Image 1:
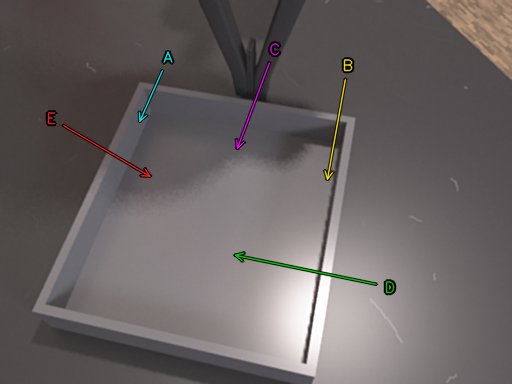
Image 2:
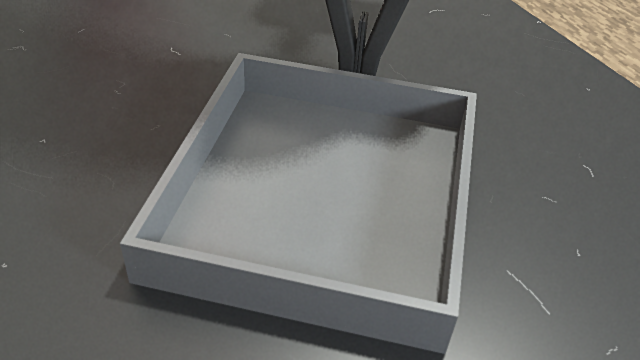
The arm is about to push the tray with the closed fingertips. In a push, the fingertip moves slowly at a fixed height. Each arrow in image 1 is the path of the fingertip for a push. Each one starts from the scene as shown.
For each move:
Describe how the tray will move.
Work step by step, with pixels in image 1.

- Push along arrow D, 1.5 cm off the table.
Center of mass: [214, 219]
Path: [376, 284] to [235, 255]
Looking along the push, its line passes 2.0 cm left of the center of mass.
Pushing on the left turns it clockwise.
Answer: It slides, and turns clockwise by about 15° (seen from above).

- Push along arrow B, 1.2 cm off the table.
Center of mass: [214, 219]
Path: [345, 79] to [327, 179]
Looking along the push, its line passes 5.2 cm left of the center of mass.
Pushing on the left turns it clockwise.
Answer: It slides, and turns clockwise by about 15° (seen from above).
